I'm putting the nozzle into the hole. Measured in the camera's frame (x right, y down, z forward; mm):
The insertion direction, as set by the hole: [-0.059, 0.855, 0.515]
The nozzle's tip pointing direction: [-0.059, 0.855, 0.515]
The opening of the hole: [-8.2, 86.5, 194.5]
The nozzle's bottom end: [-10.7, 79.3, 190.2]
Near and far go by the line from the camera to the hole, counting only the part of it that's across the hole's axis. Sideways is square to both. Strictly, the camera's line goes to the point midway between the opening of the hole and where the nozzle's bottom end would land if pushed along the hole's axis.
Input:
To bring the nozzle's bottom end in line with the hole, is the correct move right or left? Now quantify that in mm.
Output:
3 mm right
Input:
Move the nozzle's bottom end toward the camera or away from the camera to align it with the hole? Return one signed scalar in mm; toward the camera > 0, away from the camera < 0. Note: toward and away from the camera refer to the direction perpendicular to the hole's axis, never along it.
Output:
0
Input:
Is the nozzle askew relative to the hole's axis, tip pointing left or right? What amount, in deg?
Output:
0°
